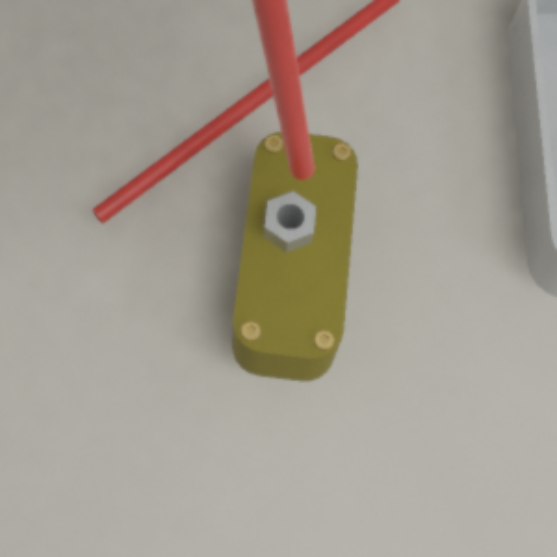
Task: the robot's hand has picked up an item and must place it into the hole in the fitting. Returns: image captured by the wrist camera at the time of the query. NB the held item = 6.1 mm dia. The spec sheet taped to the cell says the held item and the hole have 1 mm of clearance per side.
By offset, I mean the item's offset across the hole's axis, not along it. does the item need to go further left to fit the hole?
yes
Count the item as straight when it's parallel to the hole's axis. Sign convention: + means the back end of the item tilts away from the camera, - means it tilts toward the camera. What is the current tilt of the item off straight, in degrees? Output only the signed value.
-4
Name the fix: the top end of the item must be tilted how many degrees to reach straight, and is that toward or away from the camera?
4 degrees away from the camera
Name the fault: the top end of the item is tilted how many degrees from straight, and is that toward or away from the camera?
4 degrees toward the camera
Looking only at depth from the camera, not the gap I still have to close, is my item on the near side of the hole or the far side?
It's on the near side.
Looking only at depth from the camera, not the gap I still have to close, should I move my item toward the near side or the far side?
Toward the far side.
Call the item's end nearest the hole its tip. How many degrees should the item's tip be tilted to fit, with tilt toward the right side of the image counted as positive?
-8°
